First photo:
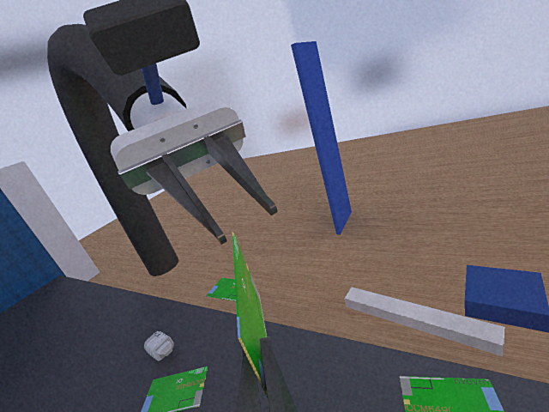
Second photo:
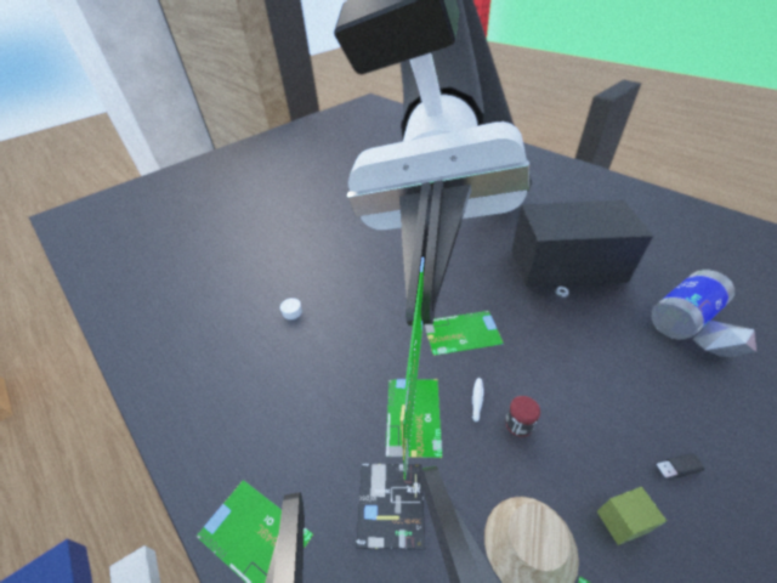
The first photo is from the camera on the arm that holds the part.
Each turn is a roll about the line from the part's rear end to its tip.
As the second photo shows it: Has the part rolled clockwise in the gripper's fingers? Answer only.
Yes
